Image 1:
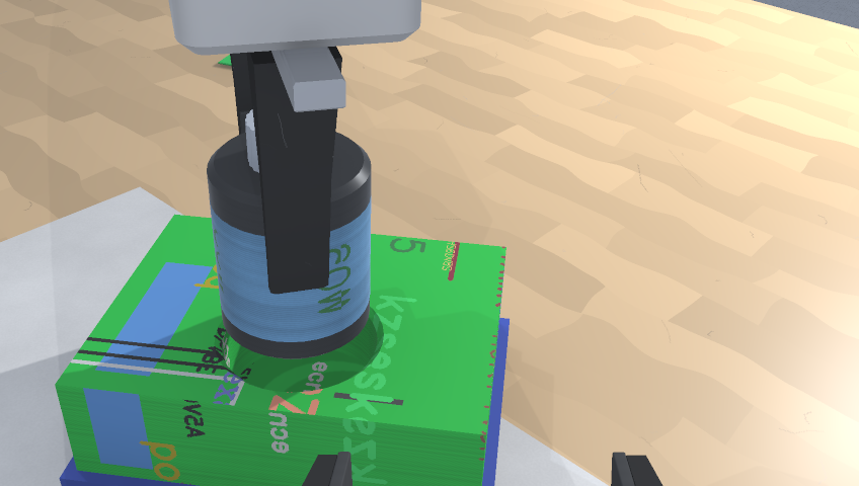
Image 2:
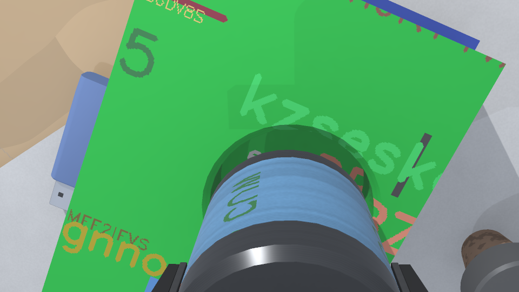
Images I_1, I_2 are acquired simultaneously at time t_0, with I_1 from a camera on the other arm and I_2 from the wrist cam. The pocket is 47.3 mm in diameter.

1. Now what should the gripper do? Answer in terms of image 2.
It's lined up and straight, so slide it straight in.
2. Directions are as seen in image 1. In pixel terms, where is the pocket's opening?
x=300, y=334
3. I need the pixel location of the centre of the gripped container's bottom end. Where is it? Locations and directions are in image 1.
x=296, y=314
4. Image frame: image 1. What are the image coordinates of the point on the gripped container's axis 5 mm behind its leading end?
x=296, y=301
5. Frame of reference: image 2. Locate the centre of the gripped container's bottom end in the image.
x=287, y=224
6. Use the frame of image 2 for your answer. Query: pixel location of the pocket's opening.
x=290, y=211
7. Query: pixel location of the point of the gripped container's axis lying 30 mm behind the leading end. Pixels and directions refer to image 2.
x=288, y=286
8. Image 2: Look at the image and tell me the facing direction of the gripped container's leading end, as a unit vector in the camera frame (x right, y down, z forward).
[0.05, -0.30, 0.95]
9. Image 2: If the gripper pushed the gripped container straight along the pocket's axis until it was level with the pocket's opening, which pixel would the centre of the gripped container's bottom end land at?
x=287, y=212
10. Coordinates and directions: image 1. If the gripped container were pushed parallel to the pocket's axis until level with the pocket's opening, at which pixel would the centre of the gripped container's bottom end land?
x=297, y=333
